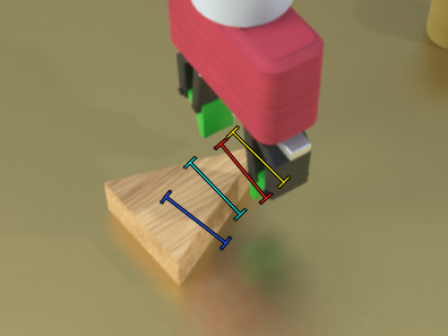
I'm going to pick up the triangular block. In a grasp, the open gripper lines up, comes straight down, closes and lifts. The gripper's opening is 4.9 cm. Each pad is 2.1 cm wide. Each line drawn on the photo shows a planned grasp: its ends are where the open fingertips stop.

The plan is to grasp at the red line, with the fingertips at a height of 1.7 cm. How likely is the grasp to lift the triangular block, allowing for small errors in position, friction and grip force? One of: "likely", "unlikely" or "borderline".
likely
